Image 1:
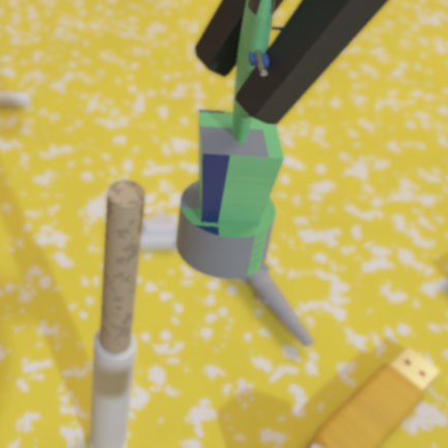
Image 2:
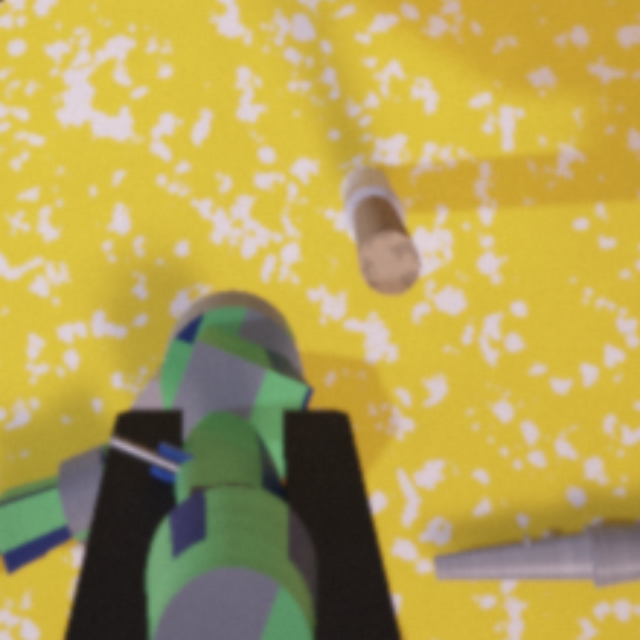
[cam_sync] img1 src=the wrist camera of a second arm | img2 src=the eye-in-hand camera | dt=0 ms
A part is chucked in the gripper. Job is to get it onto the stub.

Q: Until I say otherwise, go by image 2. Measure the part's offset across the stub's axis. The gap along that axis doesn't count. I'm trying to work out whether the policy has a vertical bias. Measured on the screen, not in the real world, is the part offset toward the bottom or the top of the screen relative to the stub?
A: Bottom

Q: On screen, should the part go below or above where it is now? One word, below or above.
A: above

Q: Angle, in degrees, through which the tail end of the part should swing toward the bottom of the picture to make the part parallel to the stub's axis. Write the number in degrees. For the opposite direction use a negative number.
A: -1

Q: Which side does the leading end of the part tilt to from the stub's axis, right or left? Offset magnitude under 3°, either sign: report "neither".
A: Left

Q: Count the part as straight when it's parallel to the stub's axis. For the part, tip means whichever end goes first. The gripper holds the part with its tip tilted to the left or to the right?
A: The tip is tilted to the left.

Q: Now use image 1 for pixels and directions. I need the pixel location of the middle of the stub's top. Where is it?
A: (126,193)

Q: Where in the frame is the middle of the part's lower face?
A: (220,247)

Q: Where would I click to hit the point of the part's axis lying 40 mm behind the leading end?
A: (251,60)

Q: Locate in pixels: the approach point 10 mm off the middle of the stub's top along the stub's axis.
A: (128,157)

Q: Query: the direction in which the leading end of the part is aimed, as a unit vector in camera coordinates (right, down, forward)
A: [0.00, 0.82, 0.57]

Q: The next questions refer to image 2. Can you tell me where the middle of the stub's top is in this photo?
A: (390,263)

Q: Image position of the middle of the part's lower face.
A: (232,359)

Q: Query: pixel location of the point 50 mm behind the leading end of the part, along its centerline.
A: (232,521)

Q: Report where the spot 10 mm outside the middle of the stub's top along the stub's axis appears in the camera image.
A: (394,275)

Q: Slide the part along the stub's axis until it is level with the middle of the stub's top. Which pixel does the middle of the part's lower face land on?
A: (233,355)

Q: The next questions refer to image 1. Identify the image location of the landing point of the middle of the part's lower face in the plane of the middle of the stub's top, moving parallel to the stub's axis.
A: (219,254)

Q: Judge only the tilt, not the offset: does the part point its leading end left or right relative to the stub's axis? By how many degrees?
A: Right, 1°
